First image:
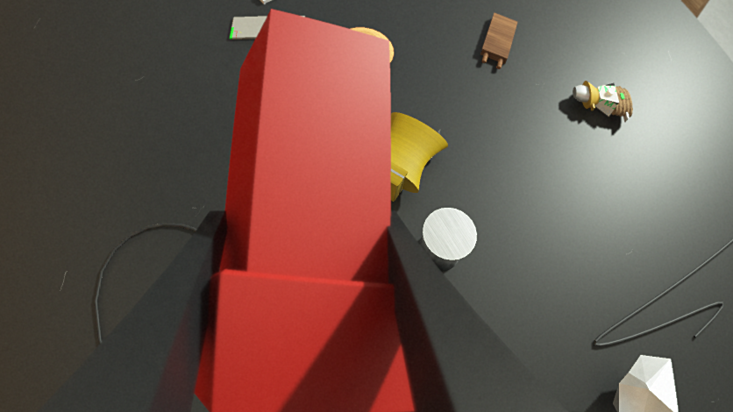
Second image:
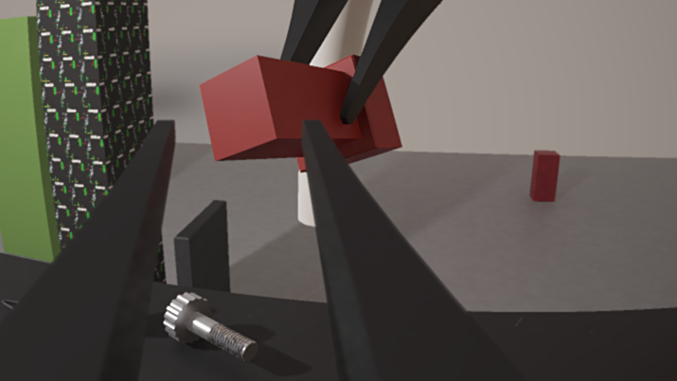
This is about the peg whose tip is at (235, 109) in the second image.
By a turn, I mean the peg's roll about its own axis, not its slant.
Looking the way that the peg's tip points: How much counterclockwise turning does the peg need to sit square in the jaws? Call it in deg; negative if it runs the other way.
+20

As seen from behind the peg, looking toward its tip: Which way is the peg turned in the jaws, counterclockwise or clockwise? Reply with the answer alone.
clockwise

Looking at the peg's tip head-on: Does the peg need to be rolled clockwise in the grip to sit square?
yes
